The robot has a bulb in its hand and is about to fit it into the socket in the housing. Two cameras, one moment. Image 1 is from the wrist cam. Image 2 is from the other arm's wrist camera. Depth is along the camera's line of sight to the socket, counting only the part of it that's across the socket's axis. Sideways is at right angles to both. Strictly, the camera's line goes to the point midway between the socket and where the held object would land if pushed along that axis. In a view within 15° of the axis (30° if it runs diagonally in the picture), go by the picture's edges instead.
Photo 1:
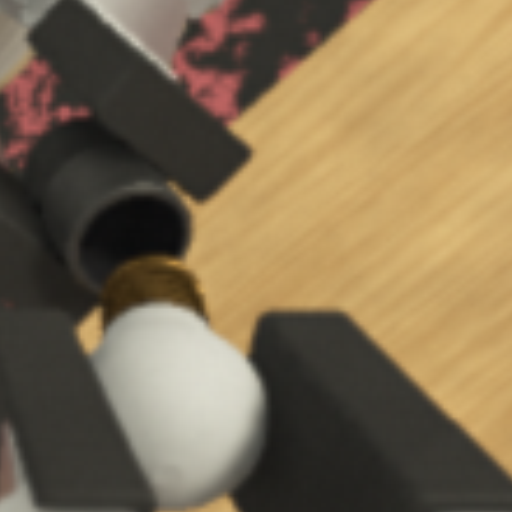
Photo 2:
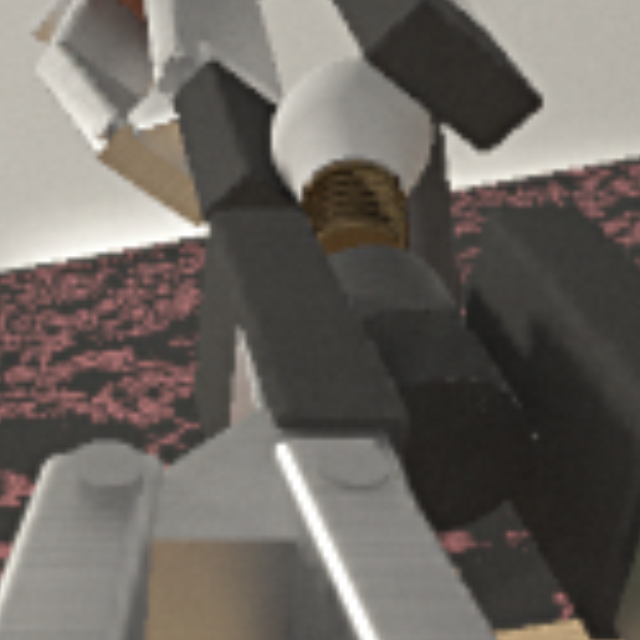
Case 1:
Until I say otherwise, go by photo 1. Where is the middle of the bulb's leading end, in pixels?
(151, 298)
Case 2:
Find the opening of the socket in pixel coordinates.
(131, 243)
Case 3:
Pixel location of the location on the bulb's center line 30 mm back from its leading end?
(165, 449)
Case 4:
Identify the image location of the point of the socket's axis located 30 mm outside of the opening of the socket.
(226, 376)
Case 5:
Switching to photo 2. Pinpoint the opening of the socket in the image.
(363, 313)
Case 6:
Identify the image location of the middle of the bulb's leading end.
(355, 266)
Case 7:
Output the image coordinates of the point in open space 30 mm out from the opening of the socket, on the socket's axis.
(303, 191)
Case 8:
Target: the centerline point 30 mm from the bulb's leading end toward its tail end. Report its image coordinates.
(349, 113)
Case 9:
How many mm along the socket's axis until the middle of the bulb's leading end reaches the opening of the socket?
10.9 mm
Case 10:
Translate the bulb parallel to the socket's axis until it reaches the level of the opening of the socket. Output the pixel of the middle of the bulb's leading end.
(381, 316)
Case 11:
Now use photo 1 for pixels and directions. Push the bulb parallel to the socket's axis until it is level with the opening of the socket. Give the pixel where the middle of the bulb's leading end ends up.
(122, 255)
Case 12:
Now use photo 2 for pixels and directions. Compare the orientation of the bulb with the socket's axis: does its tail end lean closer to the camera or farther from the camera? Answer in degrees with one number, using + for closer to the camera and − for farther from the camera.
7
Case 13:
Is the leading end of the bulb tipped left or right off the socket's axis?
left
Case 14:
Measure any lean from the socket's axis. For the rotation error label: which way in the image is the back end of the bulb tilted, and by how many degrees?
Right, 15°
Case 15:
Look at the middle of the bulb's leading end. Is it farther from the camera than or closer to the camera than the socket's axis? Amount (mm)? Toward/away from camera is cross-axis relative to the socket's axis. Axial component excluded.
farther, 1.2 mm
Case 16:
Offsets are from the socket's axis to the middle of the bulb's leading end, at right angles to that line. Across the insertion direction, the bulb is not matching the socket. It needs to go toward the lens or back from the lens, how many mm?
Toward the lens, 1.2 mm.
